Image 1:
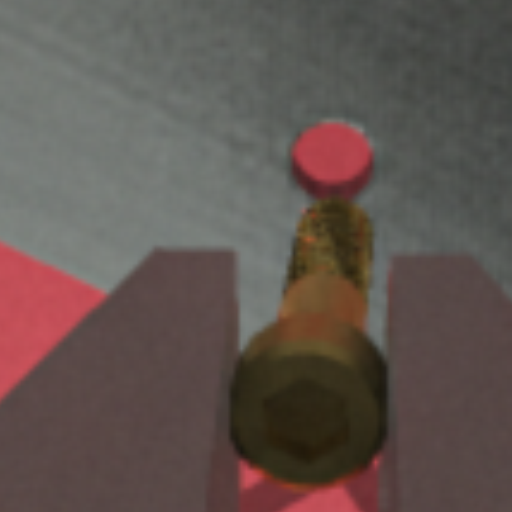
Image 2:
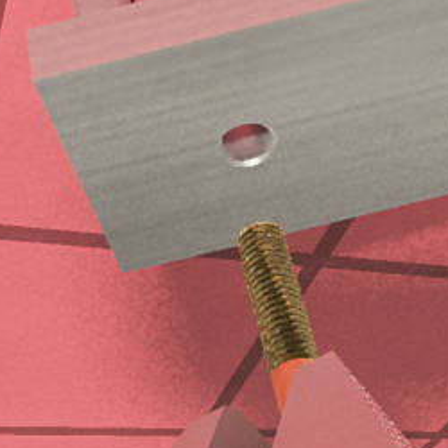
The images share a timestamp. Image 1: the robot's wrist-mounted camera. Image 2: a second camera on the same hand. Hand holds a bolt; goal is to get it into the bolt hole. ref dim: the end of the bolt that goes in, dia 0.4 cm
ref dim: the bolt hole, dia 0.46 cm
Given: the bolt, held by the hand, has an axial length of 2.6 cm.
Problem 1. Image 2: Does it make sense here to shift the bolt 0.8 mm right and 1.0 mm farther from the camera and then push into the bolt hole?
No. Tilt the bolt's tail end 2° farther from the camera, pivoting on its tip. Then make that move, and guide it straight in.

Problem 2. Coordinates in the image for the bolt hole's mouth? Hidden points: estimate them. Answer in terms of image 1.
(332, 164)

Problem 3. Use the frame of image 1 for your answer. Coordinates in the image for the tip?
(335, 233)

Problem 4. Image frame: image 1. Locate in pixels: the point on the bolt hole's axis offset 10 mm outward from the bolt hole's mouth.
(331, 206)

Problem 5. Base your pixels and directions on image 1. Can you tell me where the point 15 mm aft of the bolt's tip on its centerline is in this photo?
(321, 325)

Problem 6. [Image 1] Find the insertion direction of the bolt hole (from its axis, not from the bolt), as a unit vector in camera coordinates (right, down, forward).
[0.04, -0.29, 0.96]

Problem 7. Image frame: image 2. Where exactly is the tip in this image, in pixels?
(259, 236)

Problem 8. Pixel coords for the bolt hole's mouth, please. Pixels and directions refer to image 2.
(247, 145)

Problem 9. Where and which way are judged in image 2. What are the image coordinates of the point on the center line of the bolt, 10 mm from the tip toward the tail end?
(286, 336)

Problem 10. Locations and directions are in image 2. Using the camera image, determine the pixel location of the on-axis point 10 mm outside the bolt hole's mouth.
(269, 236)

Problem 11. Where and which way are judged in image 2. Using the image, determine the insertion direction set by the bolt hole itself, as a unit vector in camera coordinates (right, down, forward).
[-0.20, -0.87, 0.46]

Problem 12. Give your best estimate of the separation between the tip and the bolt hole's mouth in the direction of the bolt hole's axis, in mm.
10.6

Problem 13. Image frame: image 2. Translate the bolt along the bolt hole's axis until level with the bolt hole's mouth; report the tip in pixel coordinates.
(236, 139)

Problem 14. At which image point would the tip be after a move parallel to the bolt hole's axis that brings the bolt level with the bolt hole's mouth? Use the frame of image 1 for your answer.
(336, 186)

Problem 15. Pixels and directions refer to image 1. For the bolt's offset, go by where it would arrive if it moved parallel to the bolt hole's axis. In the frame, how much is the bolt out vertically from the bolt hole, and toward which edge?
1.3 mm, toward the bottom edge

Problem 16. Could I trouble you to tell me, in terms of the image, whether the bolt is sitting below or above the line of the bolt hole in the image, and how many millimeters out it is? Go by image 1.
Below, 1.3 mm
